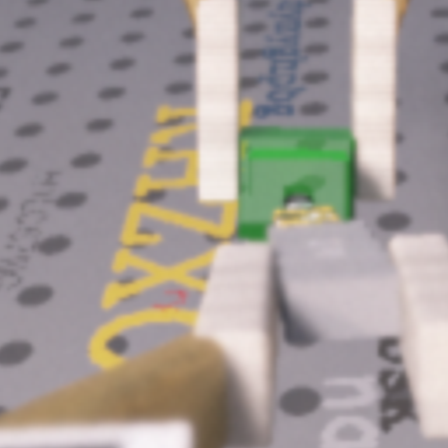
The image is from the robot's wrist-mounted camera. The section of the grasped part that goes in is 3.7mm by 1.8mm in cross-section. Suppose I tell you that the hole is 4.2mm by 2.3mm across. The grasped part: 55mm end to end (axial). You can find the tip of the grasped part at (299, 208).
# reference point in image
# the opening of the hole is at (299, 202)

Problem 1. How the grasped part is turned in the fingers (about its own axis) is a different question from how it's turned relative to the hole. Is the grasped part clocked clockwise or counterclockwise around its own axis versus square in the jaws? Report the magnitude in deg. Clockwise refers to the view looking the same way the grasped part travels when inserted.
Hard to tell from this view: somewhere between 5.0° clockwise and 25.0° counterclockwise. I'd look again from closer, or from another side.

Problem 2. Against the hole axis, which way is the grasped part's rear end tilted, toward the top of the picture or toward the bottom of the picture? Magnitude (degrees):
1.5° up

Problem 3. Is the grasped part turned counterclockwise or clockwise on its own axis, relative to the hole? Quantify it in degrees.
Can't tell exactly from this view: somewhere between 21.0° clockwise and 9.0° counterclockwise. I'd look again from closer, or from another side.

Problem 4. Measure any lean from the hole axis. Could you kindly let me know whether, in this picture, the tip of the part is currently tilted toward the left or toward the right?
The tip is tilted toward the left.

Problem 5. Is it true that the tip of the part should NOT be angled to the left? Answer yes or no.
yes

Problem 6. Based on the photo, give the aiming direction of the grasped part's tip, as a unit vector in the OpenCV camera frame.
[-0.08, -0.05, 1.00]

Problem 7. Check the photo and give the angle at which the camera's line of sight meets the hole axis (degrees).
10.6

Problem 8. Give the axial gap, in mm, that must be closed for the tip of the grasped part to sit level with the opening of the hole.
Unclear from nearly end-on: roughly 0 to 12 mm. A look from the side would help.

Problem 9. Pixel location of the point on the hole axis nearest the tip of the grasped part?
(299, 208)

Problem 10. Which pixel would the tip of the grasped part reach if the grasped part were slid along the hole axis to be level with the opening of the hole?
(299, 203)
